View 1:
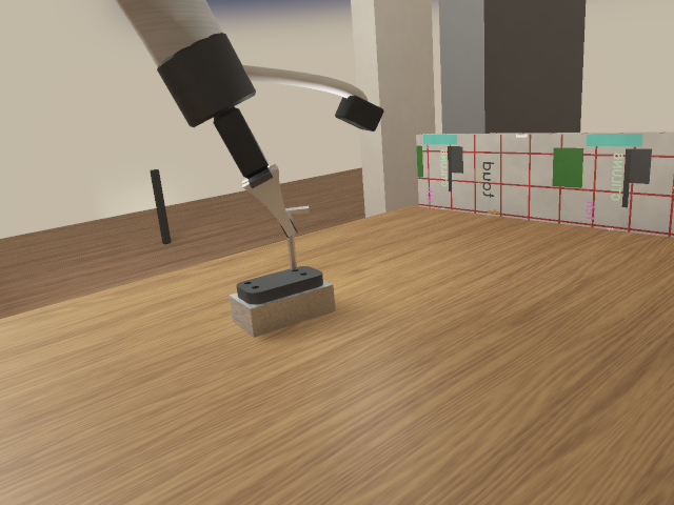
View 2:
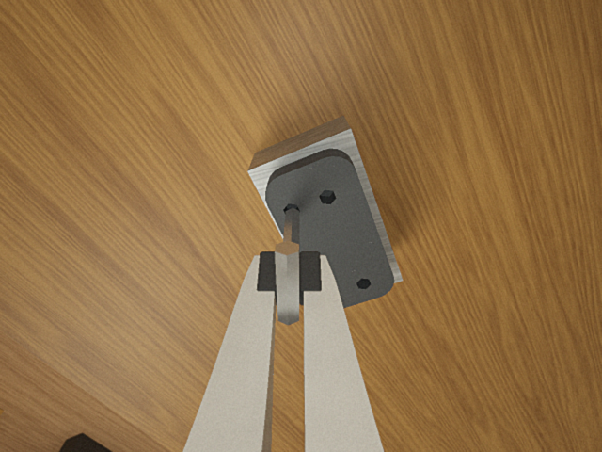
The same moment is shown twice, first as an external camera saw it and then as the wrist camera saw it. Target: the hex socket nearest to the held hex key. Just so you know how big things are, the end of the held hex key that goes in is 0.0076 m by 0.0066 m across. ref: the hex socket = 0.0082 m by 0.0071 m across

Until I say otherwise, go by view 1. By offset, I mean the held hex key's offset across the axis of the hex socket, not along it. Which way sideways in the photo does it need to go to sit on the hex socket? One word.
right

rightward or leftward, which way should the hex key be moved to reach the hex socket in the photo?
rightward
